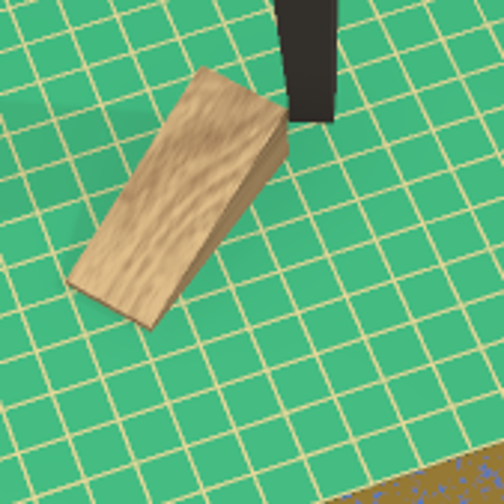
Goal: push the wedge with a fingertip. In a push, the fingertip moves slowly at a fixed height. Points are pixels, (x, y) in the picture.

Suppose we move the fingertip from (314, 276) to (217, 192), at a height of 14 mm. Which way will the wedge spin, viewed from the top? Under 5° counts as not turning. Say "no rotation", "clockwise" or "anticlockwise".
no rotation
